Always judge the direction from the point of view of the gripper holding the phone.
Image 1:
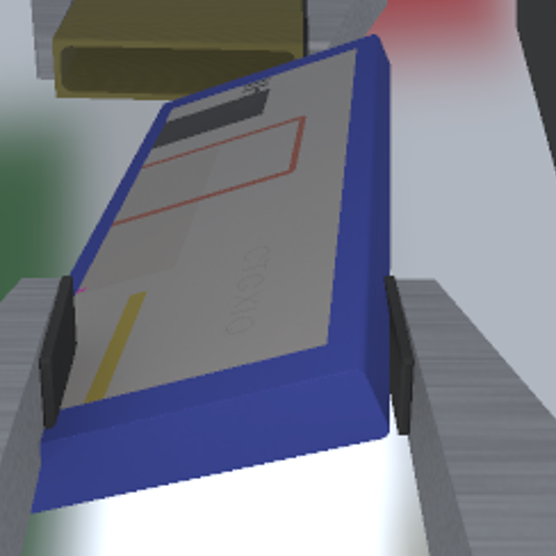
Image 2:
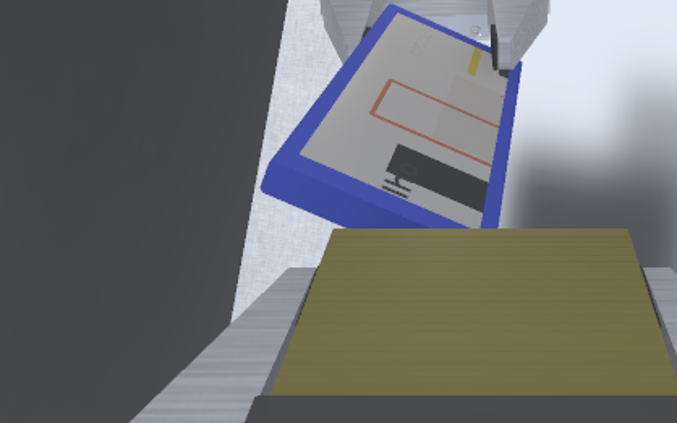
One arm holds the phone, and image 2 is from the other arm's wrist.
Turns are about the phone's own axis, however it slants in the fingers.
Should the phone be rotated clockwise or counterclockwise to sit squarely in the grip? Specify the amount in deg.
23° clockwise

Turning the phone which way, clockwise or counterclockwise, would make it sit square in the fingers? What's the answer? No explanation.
Clockwise
